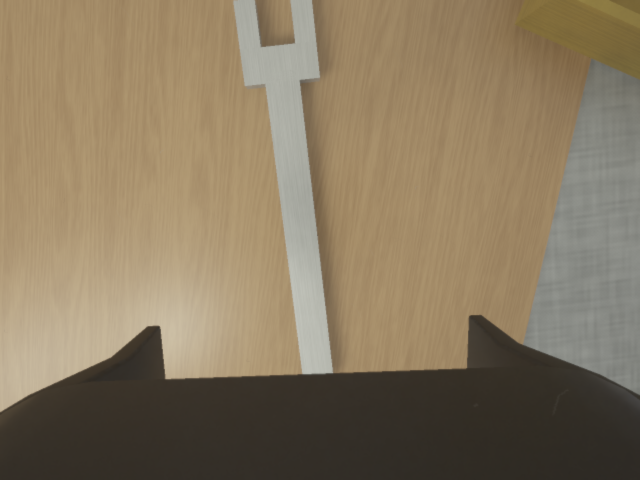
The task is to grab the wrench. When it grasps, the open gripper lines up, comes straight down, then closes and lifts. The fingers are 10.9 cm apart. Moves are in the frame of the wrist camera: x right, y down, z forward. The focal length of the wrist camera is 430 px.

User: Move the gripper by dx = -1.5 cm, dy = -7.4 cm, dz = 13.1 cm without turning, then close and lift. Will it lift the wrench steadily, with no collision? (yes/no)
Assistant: yes

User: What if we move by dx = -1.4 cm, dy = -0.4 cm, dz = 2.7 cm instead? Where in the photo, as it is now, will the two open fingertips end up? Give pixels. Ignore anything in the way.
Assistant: (153, 329) and (413, 320)

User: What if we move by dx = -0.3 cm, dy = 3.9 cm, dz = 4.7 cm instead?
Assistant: (193, 411) and (427, 403)
